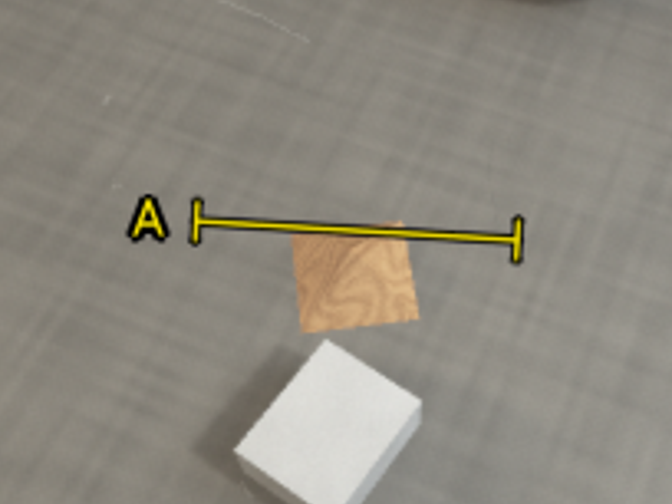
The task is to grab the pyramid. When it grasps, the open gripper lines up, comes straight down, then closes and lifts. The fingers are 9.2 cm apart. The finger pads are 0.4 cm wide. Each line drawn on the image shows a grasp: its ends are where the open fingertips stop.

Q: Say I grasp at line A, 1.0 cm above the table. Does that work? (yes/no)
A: no
